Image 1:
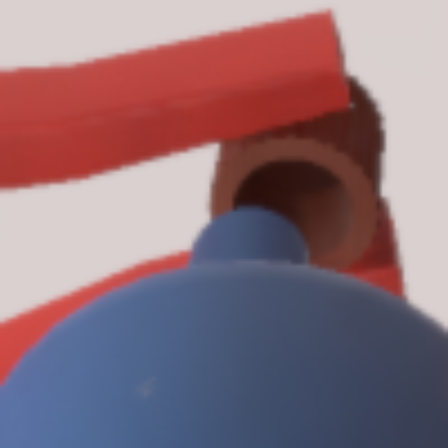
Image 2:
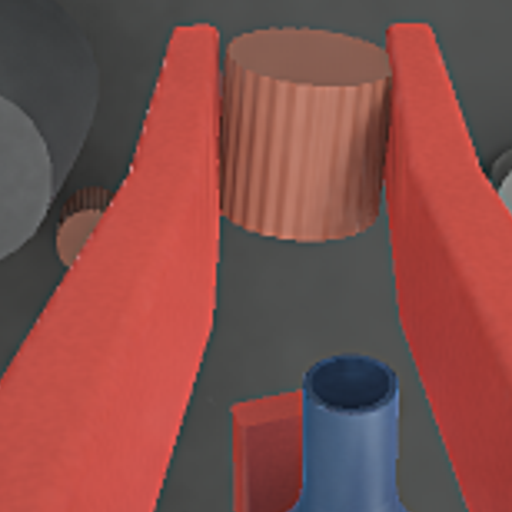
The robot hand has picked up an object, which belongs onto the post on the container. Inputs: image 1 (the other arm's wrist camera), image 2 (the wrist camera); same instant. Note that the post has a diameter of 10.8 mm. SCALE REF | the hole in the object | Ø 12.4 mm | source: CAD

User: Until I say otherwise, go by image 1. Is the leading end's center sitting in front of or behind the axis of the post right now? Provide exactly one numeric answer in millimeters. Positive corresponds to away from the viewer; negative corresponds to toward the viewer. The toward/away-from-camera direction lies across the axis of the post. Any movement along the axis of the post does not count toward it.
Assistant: 4.9

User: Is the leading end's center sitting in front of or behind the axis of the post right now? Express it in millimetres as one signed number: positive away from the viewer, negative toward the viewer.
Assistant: 4.9

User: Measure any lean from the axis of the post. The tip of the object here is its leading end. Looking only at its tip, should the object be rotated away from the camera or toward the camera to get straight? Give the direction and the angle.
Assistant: Toward the camera, 8°

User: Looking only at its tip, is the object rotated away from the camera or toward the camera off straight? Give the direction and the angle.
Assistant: Away from the camera, 8°

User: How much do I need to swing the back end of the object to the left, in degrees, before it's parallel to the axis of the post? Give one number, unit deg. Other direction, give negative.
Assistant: 6

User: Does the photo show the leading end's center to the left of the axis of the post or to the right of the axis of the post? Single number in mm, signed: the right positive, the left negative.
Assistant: 4.3

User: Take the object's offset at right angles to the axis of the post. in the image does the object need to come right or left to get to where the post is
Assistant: left
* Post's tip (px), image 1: (249, 262)
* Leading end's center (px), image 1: (293, 211)
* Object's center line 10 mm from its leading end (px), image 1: (300, 161)
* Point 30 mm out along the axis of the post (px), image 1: (249, 137)
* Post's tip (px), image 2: (350, 382)
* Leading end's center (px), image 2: (296, 204)
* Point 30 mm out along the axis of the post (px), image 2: (353, 150)
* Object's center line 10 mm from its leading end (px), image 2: (305, 115)
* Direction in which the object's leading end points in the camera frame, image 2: [-0.11, 0.93, 0.34]
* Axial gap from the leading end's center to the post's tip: 21.9 mm
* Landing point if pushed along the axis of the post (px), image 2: (298, 367)
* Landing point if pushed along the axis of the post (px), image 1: (298, 309)

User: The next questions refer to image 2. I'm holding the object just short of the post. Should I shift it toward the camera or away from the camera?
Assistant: I should shift it toward the camera.
